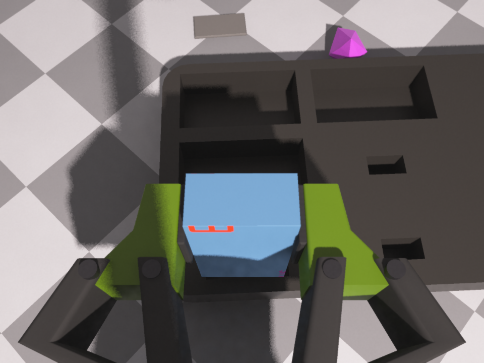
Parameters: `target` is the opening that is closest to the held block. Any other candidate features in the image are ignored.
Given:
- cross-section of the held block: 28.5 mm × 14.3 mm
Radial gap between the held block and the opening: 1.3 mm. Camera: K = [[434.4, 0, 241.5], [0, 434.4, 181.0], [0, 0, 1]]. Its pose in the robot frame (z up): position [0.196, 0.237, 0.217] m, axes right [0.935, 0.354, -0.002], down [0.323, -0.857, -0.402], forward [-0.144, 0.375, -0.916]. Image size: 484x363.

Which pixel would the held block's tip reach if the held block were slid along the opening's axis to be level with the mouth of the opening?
(242, 264)
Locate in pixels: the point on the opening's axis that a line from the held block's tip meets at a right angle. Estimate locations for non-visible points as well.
(246, 247)
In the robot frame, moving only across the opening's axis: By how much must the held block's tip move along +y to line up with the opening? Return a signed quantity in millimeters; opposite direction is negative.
4
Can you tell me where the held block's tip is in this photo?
(242, 256)
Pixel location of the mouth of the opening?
(246, 255)
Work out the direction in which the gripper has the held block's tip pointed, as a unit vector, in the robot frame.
[0.02, -0.03, -1.00]
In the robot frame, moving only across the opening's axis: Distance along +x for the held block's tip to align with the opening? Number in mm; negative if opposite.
0
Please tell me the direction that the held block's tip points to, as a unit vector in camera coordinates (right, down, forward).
[0.01, 0.44, 0.90]
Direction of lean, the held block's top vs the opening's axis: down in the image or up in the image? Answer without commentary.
Up
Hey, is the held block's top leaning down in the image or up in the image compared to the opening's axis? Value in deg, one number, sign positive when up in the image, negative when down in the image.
2.2
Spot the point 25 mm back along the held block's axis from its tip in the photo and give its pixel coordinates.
(242, 233)
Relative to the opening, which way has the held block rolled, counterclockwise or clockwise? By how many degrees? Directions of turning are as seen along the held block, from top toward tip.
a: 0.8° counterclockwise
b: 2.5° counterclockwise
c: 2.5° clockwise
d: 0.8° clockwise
c
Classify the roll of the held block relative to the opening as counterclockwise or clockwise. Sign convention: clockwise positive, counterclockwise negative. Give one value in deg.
2.5
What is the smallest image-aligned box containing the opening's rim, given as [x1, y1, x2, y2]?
[205, 232, 289, 279]
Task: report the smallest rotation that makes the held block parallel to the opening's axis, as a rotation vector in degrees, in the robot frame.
[2, 1, 0]
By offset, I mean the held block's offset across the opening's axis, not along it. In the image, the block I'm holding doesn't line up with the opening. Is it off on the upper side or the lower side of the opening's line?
lower
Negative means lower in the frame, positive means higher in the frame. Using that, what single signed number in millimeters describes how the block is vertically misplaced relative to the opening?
-3 mm
